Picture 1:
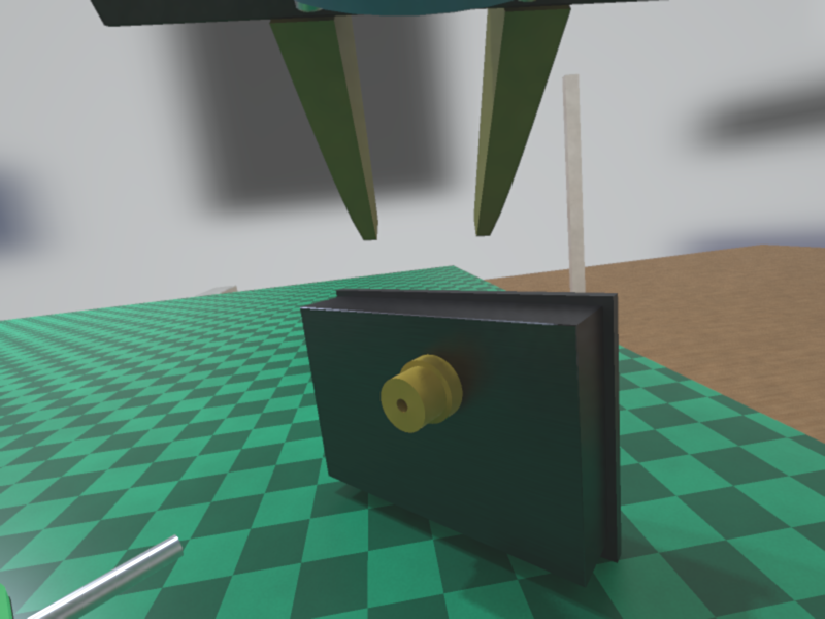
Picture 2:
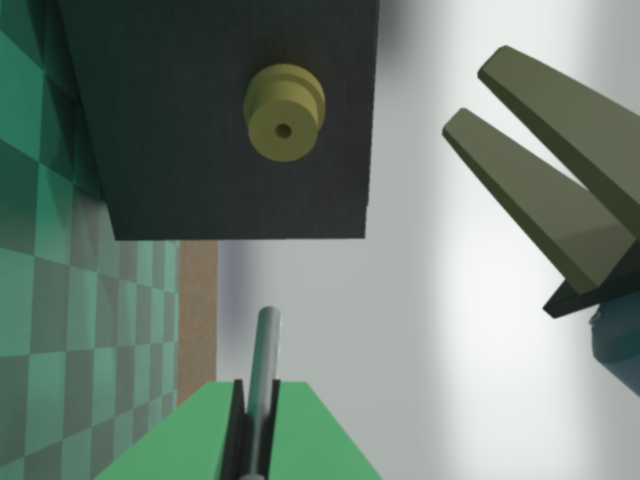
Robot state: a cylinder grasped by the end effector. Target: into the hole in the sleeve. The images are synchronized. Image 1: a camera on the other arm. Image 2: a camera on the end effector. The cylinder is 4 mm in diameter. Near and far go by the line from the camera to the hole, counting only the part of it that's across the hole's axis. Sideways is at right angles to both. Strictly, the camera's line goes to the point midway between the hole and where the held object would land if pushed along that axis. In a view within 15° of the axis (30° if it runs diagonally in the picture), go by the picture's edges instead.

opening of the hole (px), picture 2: (283, 131)
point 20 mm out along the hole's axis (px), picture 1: (352, 435)
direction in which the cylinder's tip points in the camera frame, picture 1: [0.67, -0.24, 0.70]
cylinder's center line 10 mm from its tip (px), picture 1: (115, 582)
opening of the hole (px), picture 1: (402, 405)
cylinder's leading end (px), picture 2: (270, 315)
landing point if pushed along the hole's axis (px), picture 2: (282, 133)
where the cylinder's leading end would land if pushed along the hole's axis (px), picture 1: (403, 406)

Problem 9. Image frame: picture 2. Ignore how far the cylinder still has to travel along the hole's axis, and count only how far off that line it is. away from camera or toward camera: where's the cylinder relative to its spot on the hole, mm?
away from camera, 0.7 mm
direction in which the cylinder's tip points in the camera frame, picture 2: [0.00, -0.54, 0.84]

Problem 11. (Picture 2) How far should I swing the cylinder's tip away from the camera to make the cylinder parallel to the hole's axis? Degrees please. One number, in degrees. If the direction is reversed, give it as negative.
-4

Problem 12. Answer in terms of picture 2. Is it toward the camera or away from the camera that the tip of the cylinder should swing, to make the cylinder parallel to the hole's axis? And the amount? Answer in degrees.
4 degrees toward

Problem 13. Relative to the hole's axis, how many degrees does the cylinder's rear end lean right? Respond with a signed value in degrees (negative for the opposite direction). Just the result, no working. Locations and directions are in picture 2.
-1
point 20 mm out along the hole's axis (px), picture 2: (280, 174)
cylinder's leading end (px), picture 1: (178, 545)
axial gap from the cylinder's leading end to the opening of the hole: 64.0 mm
